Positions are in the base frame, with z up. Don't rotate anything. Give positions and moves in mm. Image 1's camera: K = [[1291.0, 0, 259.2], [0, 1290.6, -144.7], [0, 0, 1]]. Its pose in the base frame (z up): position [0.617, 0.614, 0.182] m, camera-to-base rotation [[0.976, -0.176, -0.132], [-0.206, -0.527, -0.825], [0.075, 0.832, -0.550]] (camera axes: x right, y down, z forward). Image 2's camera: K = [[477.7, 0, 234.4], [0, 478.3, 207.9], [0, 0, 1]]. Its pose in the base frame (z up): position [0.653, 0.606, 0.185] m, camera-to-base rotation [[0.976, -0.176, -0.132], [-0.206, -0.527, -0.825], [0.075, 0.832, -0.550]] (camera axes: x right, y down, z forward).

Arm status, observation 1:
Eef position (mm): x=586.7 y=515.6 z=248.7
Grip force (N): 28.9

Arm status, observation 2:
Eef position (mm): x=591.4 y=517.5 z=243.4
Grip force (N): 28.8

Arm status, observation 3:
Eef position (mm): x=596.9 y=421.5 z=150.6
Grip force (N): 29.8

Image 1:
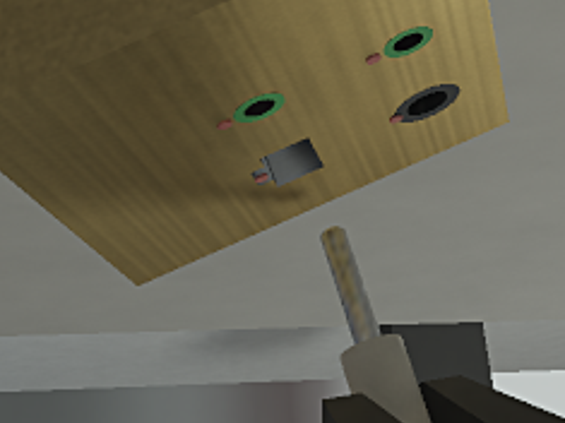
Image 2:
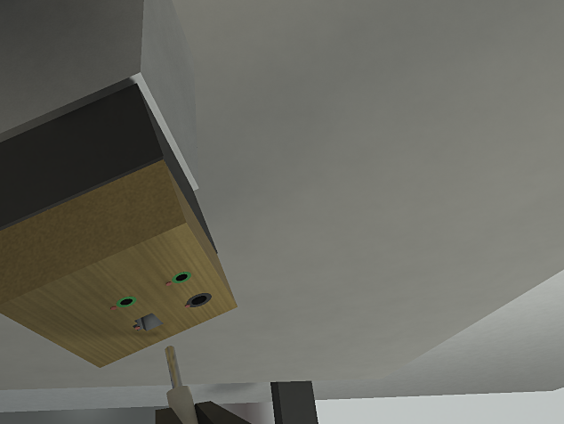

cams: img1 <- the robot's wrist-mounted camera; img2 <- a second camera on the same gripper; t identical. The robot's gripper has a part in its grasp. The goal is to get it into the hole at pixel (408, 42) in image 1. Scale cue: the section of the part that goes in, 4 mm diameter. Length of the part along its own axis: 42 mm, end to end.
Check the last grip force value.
29.8 N
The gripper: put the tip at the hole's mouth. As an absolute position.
x=614.4 y=460.6 z=140.1
